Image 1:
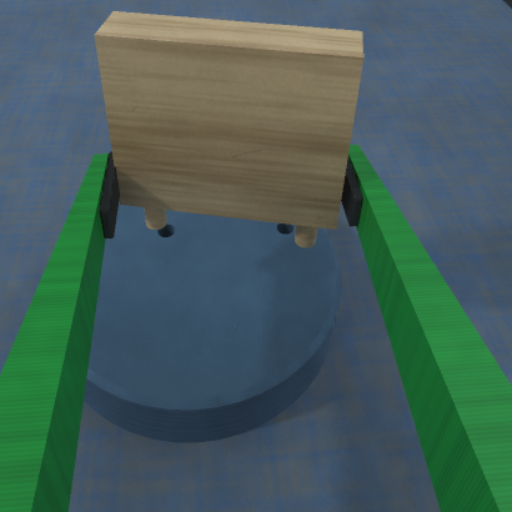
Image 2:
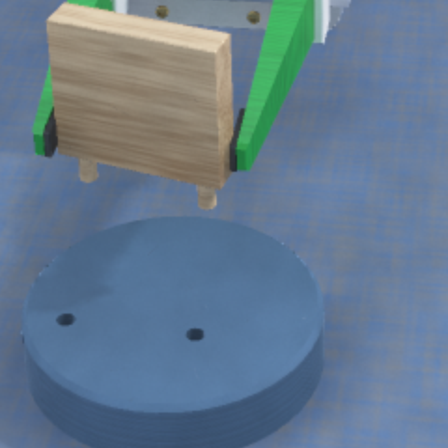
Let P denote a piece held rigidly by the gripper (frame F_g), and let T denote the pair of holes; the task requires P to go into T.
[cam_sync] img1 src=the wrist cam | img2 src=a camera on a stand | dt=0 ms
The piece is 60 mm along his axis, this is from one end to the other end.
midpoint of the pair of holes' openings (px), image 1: (226, 229)
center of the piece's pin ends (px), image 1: (229, 232)
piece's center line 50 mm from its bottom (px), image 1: (230, 71)
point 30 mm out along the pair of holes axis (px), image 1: (226, 162)
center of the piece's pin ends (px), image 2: (147, 191)
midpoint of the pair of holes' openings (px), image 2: (130, 326)
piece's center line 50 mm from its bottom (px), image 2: (138, 54)
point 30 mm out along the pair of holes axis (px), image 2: (125, 246)
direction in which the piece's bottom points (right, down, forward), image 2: [0.03, 0.89, 0.45]
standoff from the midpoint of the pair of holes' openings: 29.5 mm
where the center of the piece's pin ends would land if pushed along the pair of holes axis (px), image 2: (151, 269)
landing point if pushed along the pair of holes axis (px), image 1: (229, 300)
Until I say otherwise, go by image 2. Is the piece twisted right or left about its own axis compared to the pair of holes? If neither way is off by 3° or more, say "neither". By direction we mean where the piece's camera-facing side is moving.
left
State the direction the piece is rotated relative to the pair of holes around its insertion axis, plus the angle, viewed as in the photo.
clockwise, 11°
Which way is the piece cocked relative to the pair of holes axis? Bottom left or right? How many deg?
0°
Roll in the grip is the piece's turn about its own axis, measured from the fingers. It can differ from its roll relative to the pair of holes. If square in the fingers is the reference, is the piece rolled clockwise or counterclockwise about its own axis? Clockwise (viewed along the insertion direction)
clockwise
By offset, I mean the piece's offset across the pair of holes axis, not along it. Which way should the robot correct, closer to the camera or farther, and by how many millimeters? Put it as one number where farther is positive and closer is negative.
-27.5 mm
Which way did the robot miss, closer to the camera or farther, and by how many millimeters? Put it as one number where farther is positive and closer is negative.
+27.5 mm
